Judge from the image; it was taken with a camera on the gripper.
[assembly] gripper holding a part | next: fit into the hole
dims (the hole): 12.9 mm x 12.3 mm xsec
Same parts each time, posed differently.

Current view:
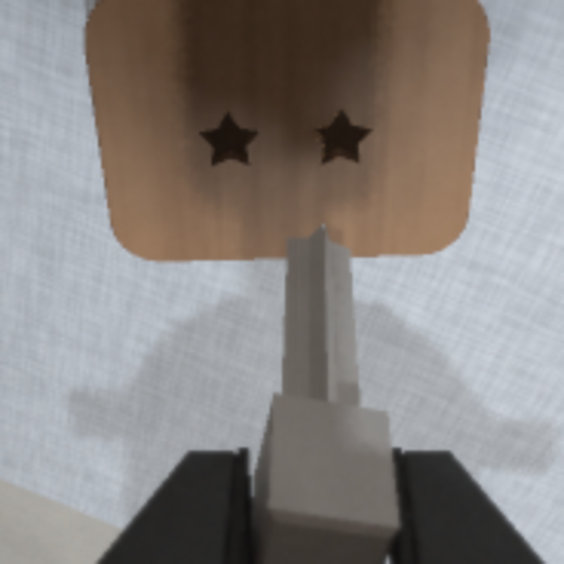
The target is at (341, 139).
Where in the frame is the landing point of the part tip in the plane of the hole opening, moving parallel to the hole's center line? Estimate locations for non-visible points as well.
(309, 179)

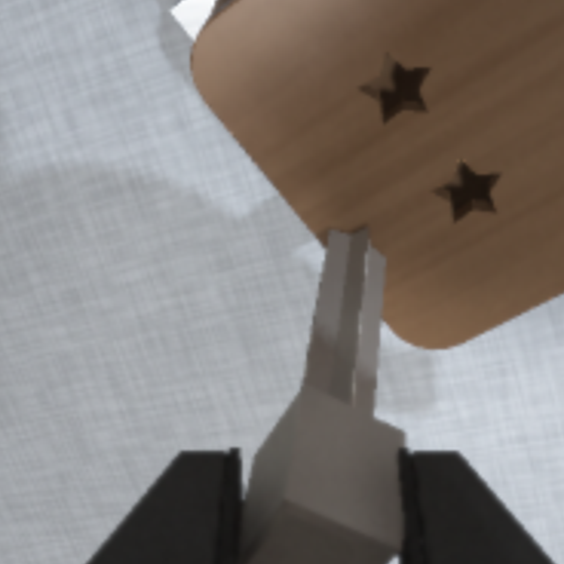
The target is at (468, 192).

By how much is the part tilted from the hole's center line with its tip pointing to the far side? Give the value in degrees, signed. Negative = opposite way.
1

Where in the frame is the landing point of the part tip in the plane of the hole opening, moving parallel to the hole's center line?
(353, 246)

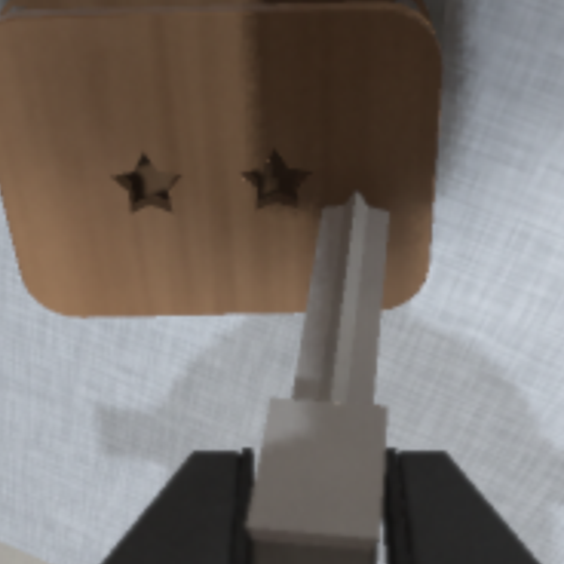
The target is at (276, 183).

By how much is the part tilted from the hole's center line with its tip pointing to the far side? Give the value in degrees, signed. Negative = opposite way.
-7

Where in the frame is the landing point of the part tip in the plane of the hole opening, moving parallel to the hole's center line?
(355, 212)

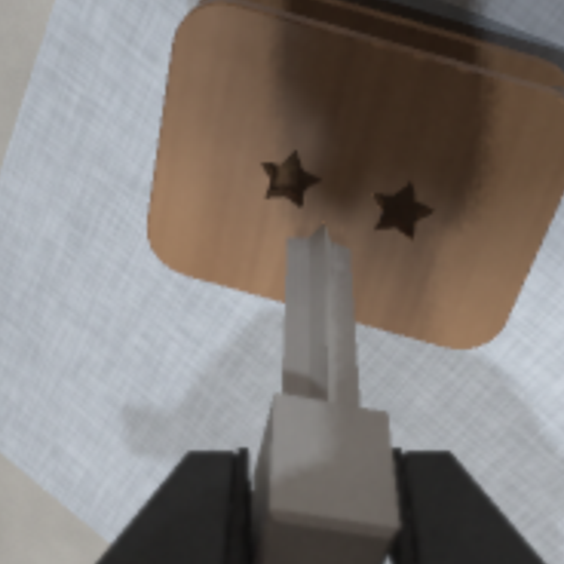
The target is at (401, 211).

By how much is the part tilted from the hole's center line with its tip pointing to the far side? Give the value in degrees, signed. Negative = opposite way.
-1

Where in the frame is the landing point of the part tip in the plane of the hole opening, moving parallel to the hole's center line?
(326, 213)

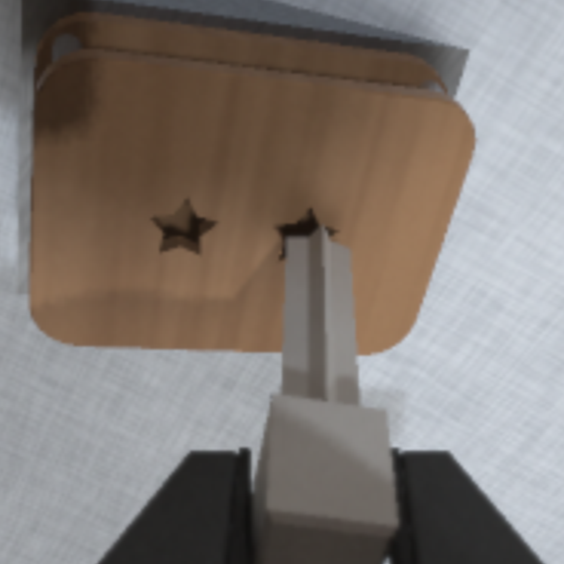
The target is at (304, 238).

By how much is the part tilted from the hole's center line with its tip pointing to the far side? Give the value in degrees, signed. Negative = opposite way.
6

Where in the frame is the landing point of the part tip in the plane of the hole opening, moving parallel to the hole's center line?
(312, 238)

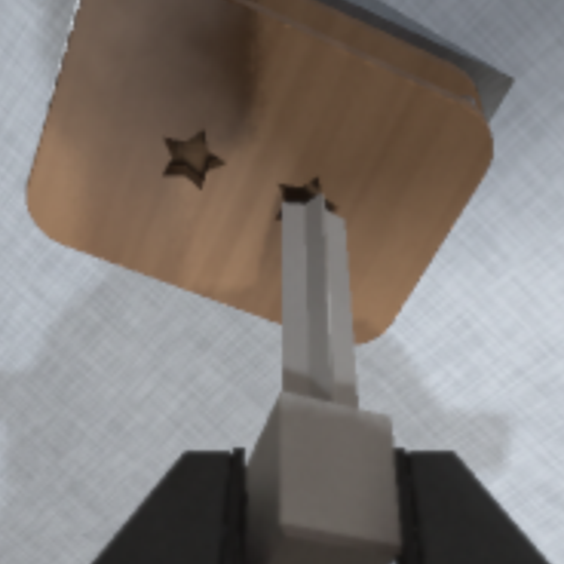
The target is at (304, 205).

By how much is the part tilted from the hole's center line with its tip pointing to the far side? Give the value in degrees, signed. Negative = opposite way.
-6

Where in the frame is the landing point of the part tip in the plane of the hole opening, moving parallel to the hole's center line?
(310, 191)

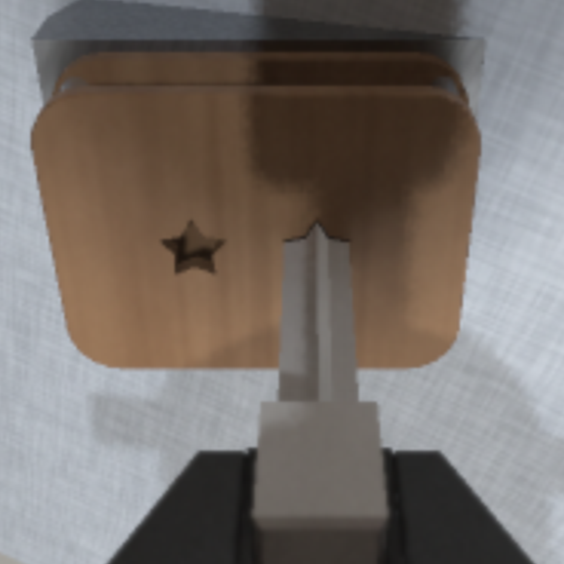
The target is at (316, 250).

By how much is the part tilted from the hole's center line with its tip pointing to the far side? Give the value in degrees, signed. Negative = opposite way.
0

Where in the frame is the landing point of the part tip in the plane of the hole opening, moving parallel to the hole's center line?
(316, 250)

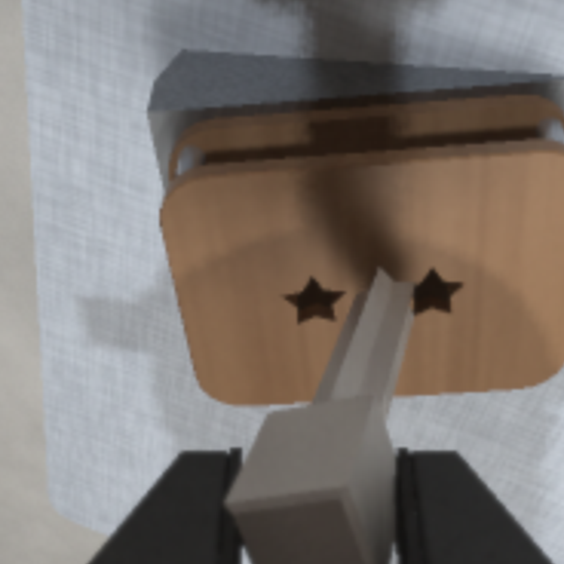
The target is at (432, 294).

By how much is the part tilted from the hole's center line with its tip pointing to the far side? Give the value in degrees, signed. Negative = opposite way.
16

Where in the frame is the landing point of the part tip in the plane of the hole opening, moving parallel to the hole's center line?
(387, 286)
